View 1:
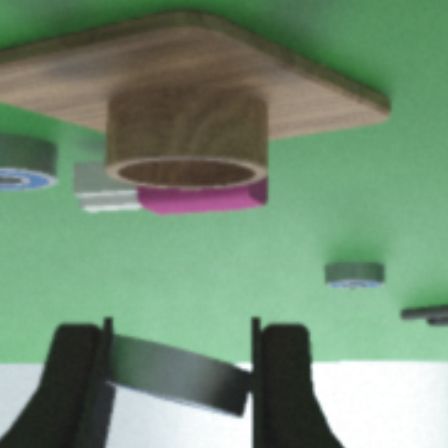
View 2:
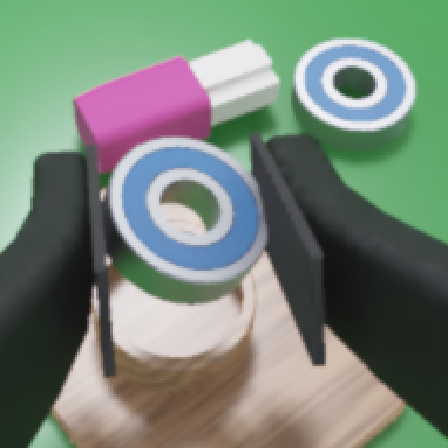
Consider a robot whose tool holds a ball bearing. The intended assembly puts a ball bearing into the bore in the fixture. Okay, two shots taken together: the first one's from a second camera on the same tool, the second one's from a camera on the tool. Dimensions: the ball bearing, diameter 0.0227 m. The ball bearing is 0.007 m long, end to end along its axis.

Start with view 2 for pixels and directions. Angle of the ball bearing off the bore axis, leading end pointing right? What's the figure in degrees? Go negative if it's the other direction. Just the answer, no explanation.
-14.5
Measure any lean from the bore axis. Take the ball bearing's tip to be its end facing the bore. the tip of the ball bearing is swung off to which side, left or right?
left
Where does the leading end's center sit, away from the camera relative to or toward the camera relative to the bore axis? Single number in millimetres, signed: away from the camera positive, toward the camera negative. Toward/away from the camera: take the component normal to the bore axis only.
-5
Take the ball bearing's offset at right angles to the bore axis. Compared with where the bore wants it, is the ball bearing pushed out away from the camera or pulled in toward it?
Pulled in
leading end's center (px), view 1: [184, 354]
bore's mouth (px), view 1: [187, 174]
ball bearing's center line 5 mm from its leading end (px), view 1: [176, 386]
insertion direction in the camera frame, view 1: [0.00, -0.96, 0.29]
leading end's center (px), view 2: [176, 230]
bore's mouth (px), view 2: [172, 290]
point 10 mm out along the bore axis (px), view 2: [173, 262]
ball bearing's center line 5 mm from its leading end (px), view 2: [186, 213]
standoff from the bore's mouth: 29 mm
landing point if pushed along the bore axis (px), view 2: [173, 317]
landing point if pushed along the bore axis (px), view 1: [187, 168]
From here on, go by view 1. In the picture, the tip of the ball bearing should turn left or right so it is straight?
left
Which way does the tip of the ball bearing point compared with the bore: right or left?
Right
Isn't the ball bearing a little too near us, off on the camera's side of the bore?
Yes
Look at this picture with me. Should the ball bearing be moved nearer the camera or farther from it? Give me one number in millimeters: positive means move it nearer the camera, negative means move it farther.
-5 mm
